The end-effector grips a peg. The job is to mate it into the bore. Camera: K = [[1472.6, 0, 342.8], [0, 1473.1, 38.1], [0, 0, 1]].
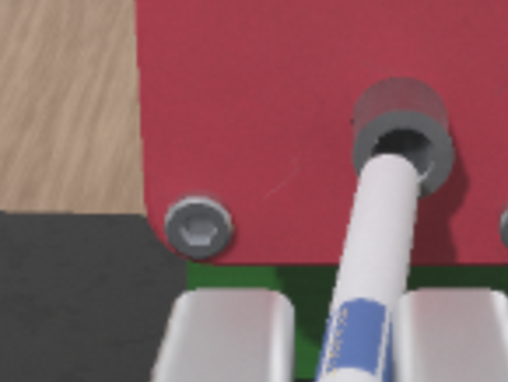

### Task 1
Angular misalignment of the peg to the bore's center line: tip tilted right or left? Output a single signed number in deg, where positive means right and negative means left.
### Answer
6

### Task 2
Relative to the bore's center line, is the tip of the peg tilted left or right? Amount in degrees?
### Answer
Right, 6°

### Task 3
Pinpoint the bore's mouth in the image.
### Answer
(402, 156)

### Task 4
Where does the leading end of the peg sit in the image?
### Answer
(389, 181)

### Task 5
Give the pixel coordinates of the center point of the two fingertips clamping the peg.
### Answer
(343, 342)

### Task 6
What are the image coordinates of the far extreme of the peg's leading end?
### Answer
(391, 208)

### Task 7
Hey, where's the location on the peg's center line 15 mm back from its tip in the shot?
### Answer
(374, 265)

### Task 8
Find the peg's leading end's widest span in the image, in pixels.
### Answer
60 px

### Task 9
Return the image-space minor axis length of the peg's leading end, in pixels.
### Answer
54 px

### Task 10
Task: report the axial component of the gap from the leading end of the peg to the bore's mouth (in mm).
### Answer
6.6 mm

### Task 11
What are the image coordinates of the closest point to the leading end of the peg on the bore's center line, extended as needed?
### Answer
(405, 188)

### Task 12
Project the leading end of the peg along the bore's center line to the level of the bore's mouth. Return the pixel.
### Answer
(387, 150)
